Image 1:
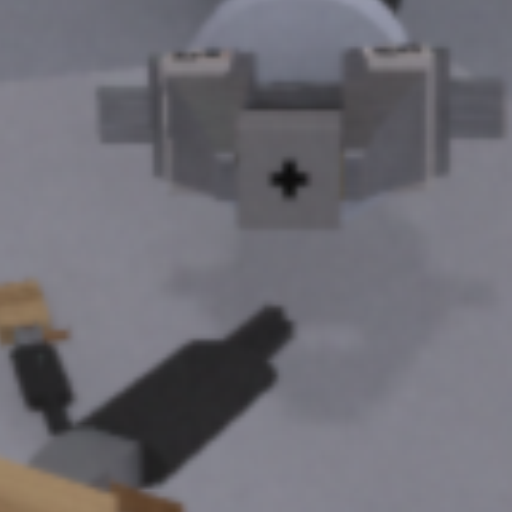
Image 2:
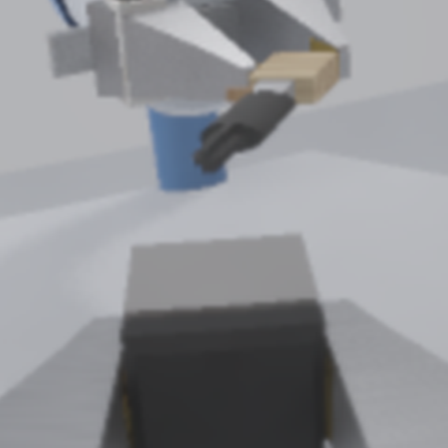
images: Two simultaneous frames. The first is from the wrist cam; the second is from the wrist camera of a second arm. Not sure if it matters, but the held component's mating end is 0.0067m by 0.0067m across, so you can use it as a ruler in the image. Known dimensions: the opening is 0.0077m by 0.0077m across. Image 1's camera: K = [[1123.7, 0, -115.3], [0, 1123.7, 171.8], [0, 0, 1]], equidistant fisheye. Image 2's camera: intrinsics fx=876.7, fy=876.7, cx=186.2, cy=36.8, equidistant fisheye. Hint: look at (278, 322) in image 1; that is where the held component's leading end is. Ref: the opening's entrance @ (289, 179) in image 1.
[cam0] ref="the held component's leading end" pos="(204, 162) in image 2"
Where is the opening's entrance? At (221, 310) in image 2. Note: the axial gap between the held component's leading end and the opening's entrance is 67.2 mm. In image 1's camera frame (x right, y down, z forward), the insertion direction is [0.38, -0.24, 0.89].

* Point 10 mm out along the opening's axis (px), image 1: (287, 192)
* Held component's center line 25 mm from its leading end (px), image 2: (243, 126)
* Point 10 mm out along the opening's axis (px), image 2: (219, 275)
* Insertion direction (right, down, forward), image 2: [0.00, 0.21, -0.98]
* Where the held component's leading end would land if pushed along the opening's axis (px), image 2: (212, 337)
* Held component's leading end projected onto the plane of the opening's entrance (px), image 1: (296, 199)
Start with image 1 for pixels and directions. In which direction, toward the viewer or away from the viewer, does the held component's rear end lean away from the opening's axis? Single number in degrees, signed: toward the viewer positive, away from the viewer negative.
-5
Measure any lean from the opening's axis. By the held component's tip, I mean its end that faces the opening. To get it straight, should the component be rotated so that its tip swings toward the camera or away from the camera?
Away from the camera
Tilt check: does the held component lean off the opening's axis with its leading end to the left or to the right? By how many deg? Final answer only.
Right, 21°
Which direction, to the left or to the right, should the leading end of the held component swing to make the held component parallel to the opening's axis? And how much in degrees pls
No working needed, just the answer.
Left, 21°
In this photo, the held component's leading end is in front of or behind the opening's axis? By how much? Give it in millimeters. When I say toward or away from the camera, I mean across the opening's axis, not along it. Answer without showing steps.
Behind, 3.8 mm
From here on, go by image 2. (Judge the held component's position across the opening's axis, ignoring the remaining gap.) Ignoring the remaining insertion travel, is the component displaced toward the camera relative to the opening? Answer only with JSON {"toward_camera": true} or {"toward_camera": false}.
{"toward_camera": false}
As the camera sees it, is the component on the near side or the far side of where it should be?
the far side
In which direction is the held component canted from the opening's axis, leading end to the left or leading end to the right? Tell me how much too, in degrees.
Left, 22°
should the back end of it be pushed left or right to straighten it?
left
